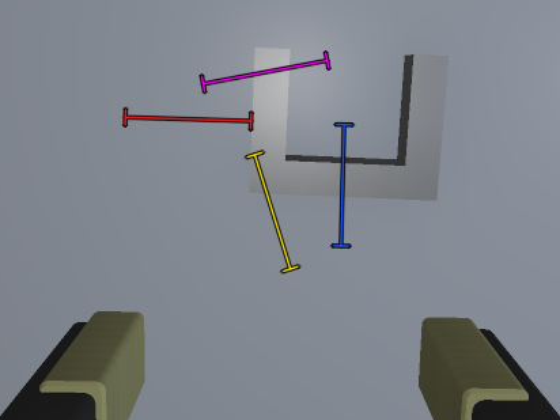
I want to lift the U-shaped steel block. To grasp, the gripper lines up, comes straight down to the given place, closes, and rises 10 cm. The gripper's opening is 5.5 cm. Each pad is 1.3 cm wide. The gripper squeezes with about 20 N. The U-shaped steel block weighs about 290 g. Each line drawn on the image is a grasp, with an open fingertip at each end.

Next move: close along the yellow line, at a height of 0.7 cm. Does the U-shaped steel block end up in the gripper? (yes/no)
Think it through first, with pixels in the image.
Open fingertips: (254, 154) and (290, 269)
Way in: a finger hits the U-shaped steel block at (267, 152).
Answer: no
